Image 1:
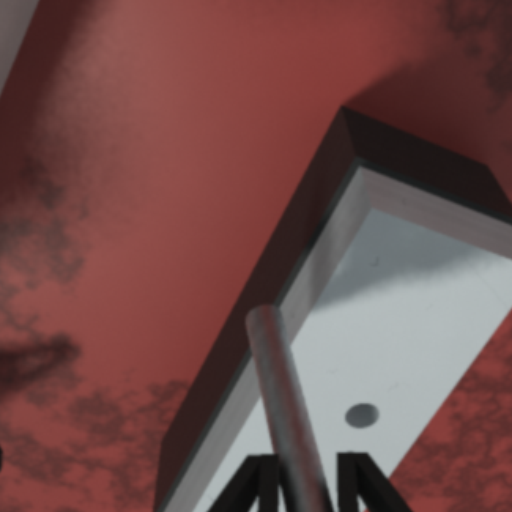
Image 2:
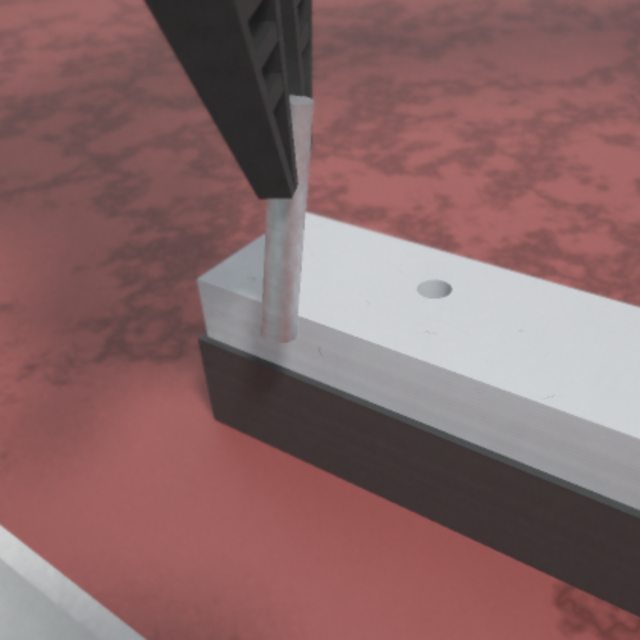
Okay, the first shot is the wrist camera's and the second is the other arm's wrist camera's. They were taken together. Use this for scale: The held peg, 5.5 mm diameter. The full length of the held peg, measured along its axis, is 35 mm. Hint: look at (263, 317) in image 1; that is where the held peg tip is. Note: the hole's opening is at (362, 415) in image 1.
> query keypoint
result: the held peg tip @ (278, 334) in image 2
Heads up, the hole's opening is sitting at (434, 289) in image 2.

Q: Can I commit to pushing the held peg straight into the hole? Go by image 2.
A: No. Tilt the held peg's back end 9° left and 7° towards the camera, pivoting on its tip. Shift the held peg 24.8 mm right and 11.3 mm away from the camera. Then guide it straight in.
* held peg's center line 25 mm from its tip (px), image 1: (300, 472)
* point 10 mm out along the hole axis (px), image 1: (371, 467)
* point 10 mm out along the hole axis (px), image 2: (435, 234)
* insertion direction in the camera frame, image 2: [0.04, 0.80, 0.60]
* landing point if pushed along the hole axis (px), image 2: (279, 338)
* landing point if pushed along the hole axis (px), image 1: (263, 314)

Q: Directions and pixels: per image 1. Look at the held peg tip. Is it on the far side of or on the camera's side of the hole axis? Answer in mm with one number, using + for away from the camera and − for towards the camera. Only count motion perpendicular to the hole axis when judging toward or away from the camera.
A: -23.7

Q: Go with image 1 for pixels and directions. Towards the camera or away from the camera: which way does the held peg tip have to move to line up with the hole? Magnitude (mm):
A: away, 23.7 mm
